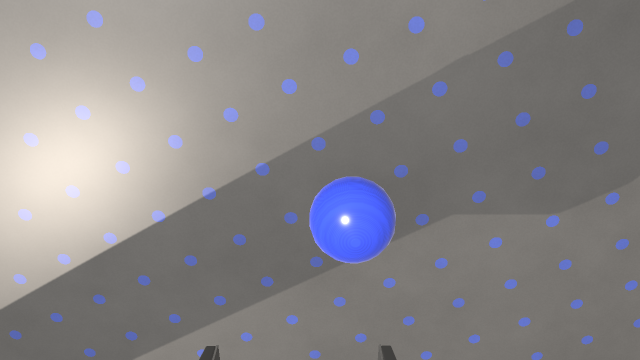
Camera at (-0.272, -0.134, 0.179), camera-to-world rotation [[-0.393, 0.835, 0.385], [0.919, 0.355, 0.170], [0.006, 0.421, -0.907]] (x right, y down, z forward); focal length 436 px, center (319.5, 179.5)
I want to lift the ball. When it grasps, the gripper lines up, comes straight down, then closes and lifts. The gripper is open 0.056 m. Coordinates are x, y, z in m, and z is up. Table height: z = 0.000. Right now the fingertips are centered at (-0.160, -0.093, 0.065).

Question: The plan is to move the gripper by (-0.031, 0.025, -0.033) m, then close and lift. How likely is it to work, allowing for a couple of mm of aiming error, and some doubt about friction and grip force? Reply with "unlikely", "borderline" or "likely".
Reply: unlikely
